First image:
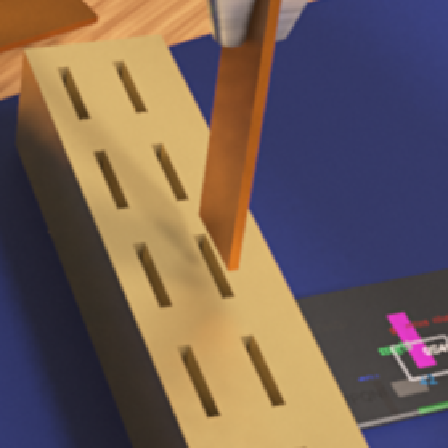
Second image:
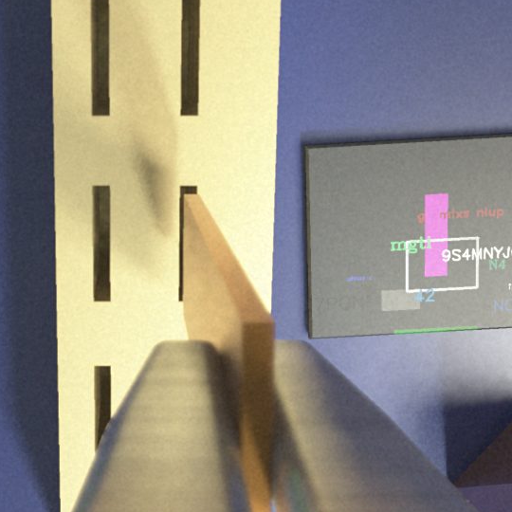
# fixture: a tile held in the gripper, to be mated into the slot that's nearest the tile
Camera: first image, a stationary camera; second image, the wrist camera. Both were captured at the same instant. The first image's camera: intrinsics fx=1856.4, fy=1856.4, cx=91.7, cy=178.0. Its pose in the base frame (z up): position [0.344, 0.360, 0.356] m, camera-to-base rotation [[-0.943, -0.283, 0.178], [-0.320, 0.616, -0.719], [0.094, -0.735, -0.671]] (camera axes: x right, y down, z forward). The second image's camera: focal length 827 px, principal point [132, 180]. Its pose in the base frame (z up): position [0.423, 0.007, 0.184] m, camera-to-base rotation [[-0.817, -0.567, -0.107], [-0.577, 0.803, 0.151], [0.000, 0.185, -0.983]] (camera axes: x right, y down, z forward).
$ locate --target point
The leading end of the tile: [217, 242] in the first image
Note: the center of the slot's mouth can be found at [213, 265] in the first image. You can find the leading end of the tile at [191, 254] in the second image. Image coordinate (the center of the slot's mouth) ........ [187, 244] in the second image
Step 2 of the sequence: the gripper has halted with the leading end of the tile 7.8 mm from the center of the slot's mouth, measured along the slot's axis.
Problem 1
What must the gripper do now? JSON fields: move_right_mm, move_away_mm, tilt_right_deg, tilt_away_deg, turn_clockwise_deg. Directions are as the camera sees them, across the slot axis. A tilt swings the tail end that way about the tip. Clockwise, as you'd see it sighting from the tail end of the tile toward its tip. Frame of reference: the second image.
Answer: {"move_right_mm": -0.1, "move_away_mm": 0.2, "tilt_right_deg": -1, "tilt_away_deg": 4, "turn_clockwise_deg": 0}
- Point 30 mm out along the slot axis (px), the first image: [231, 176]
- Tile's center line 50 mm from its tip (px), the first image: [242, 75]
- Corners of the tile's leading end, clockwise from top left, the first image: [198, 215], [208, 214], [238, 270], [228, 272]
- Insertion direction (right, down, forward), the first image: [-0.09, 0.74, 0.67]
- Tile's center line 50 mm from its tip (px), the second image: [220, 342]
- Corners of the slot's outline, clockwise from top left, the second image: [179, 185], [197, 185], [195, 301], [178, 301]
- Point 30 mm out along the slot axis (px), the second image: [200, 296]
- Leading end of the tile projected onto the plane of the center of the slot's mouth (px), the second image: [188, 243]
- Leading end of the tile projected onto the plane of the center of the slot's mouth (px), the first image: [213, 265]
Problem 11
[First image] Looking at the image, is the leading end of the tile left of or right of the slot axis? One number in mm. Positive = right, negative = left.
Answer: 0.0
